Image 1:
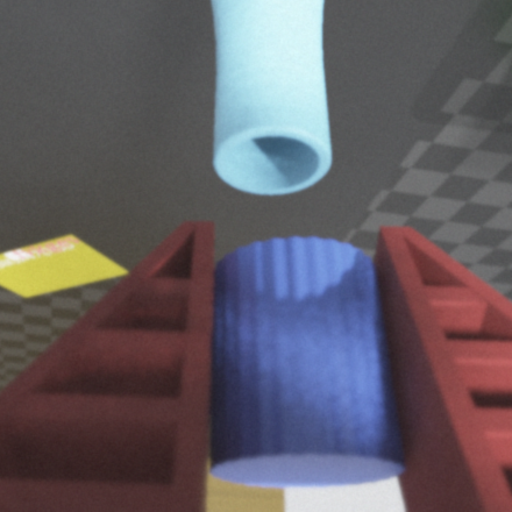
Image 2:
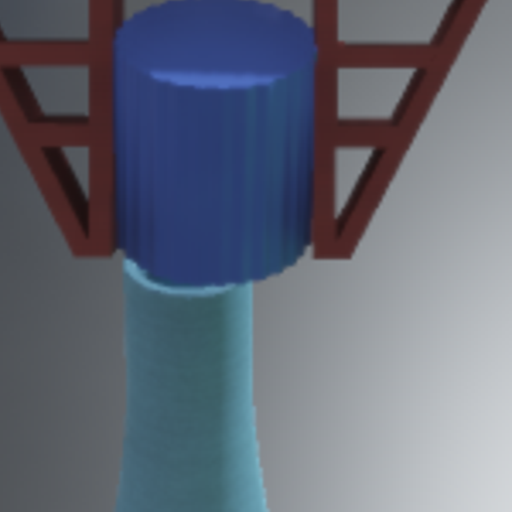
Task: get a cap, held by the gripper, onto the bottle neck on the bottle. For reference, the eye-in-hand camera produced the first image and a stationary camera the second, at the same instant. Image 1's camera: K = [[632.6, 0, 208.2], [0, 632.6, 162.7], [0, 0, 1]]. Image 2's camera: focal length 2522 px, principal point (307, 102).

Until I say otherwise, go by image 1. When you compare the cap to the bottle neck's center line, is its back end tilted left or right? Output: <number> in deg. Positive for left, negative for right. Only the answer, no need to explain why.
-1

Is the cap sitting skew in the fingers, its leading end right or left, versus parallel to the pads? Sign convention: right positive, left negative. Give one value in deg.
-1

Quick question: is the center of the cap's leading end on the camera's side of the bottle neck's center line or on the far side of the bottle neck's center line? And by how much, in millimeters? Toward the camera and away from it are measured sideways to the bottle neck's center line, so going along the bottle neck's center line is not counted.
Far side, 10 mm

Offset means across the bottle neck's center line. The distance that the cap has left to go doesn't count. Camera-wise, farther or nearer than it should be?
Farther

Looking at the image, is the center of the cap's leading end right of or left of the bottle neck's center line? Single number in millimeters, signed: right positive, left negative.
2

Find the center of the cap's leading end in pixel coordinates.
(292, 275)

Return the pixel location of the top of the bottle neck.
(271, 164)

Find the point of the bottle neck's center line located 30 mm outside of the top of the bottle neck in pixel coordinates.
(280, 463)

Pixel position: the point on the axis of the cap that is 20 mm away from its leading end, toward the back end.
(305, 468)

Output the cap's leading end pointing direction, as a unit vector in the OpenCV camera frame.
[0.01, -0.82, 0.57]

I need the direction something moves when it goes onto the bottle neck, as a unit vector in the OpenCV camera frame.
[0.03, -0.82, 0.57]

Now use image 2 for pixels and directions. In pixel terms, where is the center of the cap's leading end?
(213, 233)

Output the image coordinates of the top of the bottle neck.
(187, 260)

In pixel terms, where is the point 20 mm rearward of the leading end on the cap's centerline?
(216, 44)

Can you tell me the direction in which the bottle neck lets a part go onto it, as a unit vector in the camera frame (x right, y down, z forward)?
[-0.01, 0.88, 0.48]

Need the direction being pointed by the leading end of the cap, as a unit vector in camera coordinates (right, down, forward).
[-0.03, 0.88, 0.47]

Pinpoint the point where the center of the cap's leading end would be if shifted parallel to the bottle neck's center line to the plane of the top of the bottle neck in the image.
(213, 312)

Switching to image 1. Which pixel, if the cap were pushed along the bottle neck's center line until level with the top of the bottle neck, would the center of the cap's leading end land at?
(289, 208)
